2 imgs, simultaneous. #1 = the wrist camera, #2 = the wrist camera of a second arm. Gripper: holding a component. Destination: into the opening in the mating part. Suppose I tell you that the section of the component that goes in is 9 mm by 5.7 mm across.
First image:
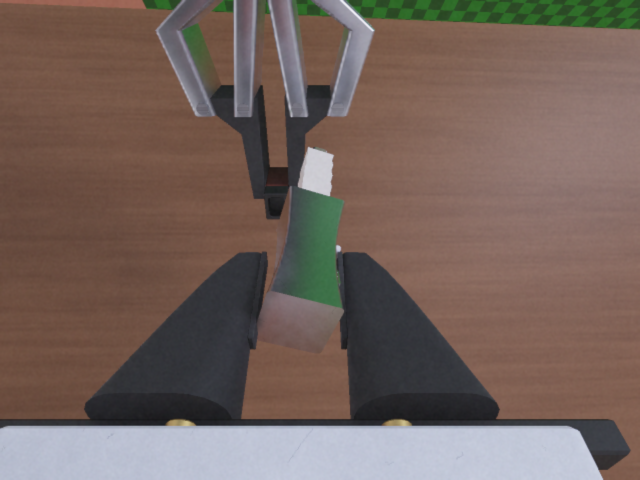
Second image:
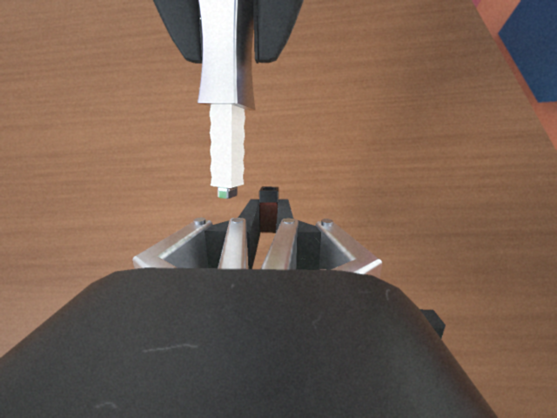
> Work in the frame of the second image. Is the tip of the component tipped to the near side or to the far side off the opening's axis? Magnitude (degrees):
far side, 0.4°
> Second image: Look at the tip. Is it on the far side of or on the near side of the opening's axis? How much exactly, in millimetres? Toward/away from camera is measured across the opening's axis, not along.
near side, 21.0 mm
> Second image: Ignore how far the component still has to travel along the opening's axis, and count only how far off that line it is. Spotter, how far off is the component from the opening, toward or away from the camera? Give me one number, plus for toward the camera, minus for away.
+21.0 mm
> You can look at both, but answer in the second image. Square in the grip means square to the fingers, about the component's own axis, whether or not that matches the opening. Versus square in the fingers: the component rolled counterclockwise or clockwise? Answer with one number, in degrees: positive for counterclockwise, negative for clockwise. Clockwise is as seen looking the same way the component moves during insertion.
-17.2
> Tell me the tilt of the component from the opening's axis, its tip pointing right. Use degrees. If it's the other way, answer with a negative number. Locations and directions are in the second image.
-3.1
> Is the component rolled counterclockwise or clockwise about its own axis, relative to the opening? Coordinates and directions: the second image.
clockwise
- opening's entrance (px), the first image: [276, 207]
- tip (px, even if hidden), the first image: [317, 157]
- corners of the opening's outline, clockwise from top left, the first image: [267, 197], [283, 197], [285, 217], [269, 217]
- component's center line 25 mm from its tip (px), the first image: [312, 193]
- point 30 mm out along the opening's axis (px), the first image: [269, 254]
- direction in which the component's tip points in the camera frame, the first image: [0.06, -0.65, 0.76]
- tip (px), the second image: [227, 196]
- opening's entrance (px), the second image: [269, 188]
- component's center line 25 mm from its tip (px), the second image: [228, 139]
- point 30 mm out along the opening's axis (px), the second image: [268, 131]
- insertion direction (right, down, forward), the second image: [0.00, 0.97, 0.26]
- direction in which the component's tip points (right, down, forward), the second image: [-0.06, 0.97, 0.26]
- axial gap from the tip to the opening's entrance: 0.4 mm
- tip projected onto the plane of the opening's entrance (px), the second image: [227, 197]
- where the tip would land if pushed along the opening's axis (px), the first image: [317, 157]
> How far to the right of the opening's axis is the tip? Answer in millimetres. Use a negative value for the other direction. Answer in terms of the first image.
14.5
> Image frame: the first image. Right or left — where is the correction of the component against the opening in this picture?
Left
